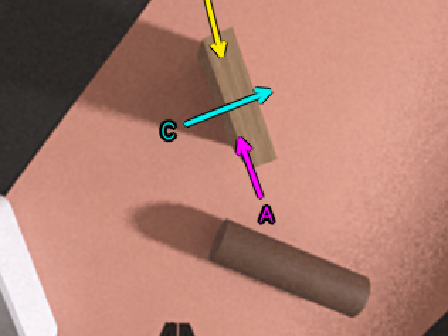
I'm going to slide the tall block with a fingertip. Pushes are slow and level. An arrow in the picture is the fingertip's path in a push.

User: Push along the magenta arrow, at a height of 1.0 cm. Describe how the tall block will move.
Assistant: It slides along with almost no turn.
